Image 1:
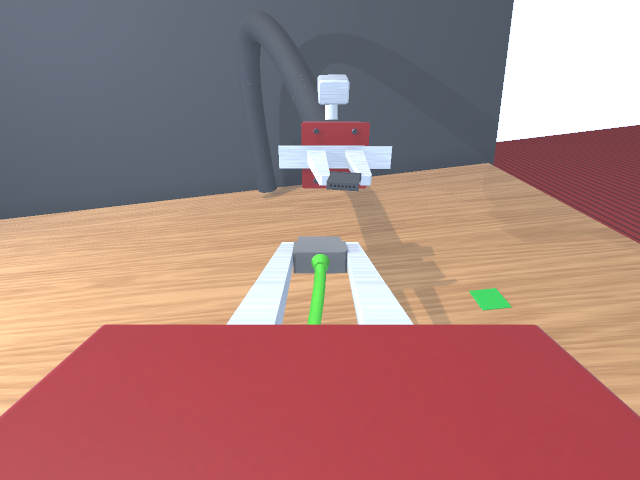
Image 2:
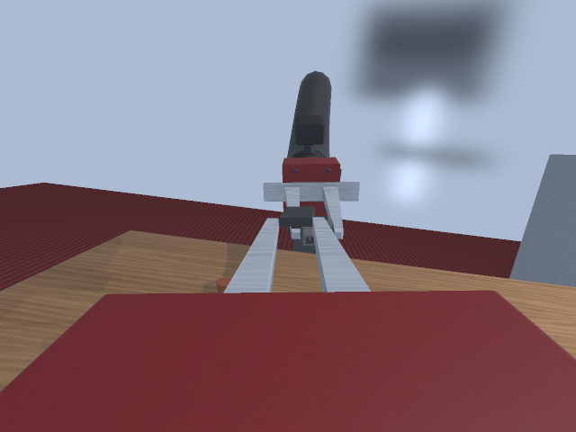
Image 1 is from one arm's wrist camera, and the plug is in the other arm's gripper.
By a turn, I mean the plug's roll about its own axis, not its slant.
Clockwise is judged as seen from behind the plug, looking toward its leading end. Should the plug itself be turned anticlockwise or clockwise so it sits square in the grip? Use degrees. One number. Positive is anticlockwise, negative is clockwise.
-1
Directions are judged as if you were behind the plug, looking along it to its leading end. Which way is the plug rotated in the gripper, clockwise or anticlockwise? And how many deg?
anticlockwise, 1 degree
